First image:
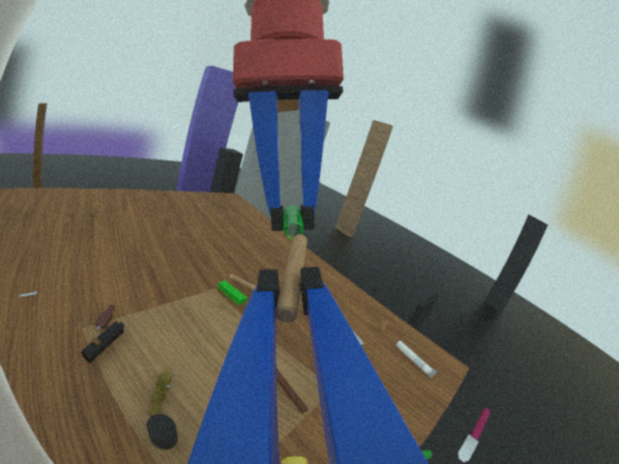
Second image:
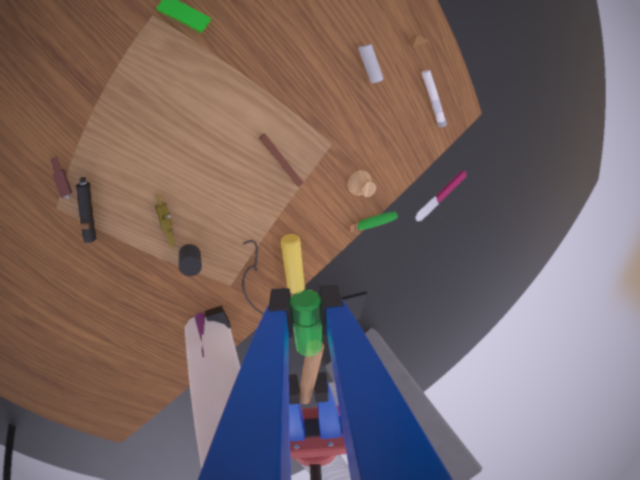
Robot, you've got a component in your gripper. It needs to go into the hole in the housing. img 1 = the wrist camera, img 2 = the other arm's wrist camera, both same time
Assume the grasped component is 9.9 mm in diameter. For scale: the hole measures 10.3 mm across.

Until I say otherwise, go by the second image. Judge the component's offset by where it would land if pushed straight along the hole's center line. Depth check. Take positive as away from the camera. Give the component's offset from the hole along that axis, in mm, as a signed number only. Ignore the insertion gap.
+4.6

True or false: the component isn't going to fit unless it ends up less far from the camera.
True

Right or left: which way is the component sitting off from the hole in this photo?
right

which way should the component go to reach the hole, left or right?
left

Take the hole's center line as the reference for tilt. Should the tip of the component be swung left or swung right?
It should be swung left.

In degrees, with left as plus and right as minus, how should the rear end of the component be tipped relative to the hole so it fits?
-8.2°
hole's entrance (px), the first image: [293, 231]
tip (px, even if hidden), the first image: [300, 240]
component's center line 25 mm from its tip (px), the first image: [296, 257]
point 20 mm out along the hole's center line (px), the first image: [295, 243]
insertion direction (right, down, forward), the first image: [-0.10, -0.38, 0.92]
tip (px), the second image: [315, 345]
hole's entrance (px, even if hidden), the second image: [308, 346]
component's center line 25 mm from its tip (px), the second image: [311, 366]
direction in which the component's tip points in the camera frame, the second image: [0.13, -0.84, -0.52]
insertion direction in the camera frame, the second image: [-0.01, -0.84, -0.54]
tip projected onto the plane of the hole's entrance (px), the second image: [315, 339]
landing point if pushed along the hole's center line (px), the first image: [299, 236]

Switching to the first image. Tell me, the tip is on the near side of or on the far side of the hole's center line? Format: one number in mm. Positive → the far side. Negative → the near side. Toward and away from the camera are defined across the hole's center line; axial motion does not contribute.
4.8

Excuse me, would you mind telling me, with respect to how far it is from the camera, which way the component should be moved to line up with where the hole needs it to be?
Nearer the camera
